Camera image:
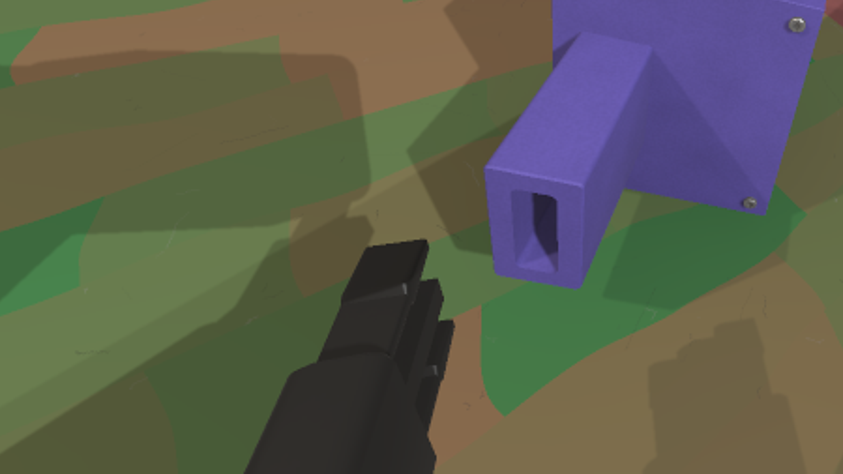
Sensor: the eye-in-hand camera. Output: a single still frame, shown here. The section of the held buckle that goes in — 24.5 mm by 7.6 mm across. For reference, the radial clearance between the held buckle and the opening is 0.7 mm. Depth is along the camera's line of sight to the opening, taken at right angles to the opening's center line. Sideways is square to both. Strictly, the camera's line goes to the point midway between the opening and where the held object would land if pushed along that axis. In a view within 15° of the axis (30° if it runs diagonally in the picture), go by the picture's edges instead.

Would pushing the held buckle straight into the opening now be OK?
No. Tilt the held buckle's back end 15 deg to the left and 11 deg away from the viewer, pivoting on its tip. Roll it 7 deg clockwise, as seen from its back end. Shift the held buckle 13 mm to the right and 13 mm away from the viewer. Then push it straight in.

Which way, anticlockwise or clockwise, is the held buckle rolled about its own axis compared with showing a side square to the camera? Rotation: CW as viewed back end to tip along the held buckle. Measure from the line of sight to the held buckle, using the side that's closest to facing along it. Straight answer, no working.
Anticlockwise
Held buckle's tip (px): [413, 290]
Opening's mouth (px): [535, 233]
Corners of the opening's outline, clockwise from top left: [510, 188], [557, 197], [557, 274], [515, 266]
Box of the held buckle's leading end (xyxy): [364, 238, 455, 337]
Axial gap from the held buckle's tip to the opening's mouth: 23 mm
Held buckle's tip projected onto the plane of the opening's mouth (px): [493, 172]
